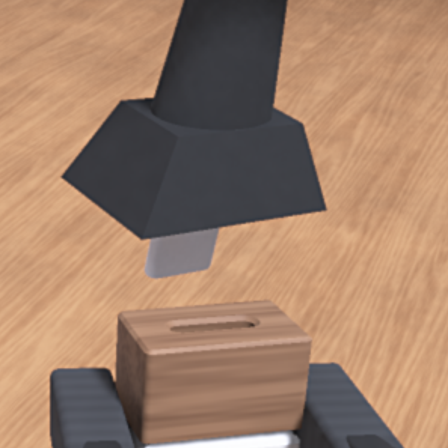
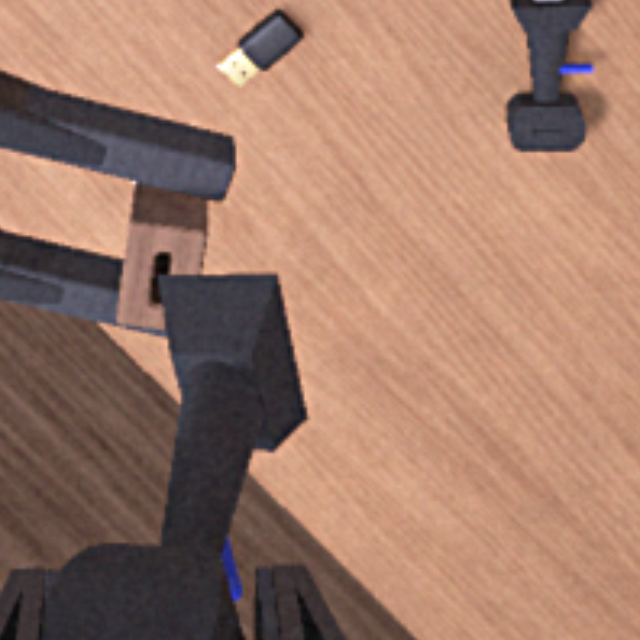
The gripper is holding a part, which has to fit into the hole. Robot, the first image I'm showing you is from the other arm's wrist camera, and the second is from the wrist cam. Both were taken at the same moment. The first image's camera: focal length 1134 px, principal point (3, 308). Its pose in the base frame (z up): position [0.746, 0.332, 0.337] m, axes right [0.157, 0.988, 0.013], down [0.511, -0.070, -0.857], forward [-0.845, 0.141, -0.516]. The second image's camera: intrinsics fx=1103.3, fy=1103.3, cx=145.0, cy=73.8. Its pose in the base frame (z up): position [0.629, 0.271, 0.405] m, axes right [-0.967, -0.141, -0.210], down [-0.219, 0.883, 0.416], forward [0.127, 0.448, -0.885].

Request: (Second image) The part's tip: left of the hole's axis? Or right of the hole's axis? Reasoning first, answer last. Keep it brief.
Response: Tip at (246, 299), hole at (160, 280)
Gap along the axis ≈ 1.7 mm
Pushed straight in, it lands at (245, 292)
Its miss has a component of 85.3 px right
Scale that way ≈ 6.56 px/mm
Offset = 85.3 / 6.56 = 13.0 mm
Final answer: Right

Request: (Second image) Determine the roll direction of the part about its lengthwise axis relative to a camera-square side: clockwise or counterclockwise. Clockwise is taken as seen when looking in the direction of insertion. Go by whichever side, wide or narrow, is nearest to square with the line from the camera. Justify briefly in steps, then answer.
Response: Across its tip, its midline runs from (239, 299) to (253, 299)
Square to the camera, that would run from (239, 297) to (253, 301)
So it's rolled about 20° counterclockwise
Final answer: Counterclockwise

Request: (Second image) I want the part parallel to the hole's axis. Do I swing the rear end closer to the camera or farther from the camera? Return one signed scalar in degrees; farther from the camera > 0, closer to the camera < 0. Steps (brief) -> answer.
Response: If it were straight, the part would be seen about 38° from end-on
It's seen about 43° from end-on
Its rear end leans 43 - 38 = 5° farther from the camera, so its tip points closer to the camera
Final answer: -5

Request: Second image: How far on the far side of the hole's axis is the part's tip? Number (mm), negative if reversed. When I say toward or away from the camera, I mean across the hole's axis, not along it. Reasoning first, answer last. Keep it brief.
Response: The second image: tip at (246, 299), hole at (160, 280)
The first image: tip at (177, 270), hole at (212, 323)
Let g be the gap along the axis, d the offset away from the second image's camera, and s the offset to the right in the second image
s ≈ 13.0 mm
In the second image it looks 1.6 mm out along the axis: 0.61 g + 0.79 d - 0.05 s = 1.6
In the first image it looks 6.3 mm out along the axis: 0.92 g + 0.19 d + 0.34 s = 6.3
Solving: g = 1.7 mm, d = 1.5 mm
Final answer: 1.5

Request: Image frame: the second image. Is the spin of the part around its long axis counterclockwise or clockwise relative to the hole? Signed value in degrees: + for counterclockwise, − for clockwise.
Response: 19

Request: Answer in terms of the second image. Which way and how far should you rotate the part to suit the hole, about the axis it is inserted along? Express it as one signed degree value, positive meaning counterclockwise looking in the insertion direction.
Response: -19°

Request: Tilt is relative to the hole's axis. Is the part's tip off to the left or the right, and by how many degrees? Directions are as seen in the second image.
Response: The right, 9°

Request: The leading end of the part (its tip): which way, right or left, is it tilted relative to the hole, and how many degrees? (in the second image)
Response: Right, 9°

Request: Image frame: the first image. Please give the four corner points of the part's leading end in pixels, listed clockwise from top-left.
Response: (142, 271), (201, 261), (211, 268), (152, 279)

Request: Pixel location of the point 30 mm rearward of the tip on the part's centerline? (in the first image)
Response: (228, 35)

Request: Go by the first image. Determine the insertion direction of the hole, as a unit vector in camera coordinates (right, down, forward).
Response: [0.00, 0.92, 0.38]

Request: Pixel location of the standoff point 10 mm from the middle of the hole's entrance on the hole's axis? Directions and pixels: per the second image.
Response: (157, 323)

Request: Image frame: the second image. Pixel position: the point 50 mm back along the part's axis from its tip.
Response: (179, 596)

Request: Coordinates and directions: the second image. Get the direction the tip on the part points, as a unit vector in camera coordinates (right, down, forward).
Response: [0.23, -0.50, 0.83]

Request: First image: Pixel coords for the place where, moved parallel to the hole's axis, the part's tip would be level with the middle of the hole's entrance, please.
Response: (176, 283)

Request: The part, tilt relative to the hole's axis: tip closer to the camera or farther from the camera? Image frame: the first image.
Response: Farther

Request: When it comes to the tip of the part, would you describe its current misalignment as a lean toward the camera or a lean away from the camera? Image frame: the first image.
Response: Away
